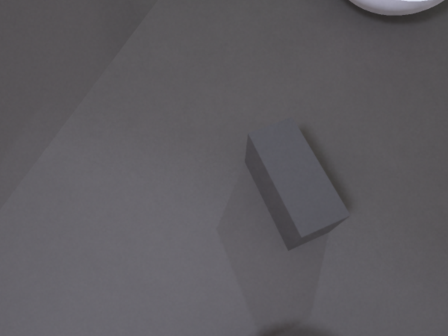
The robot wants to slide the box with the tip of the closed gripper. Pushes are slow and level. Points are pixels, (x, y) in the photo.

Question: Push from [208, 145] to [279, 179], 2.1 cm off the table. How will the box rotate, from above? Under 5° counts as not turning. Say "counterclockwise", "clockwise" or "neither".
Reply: clockwise
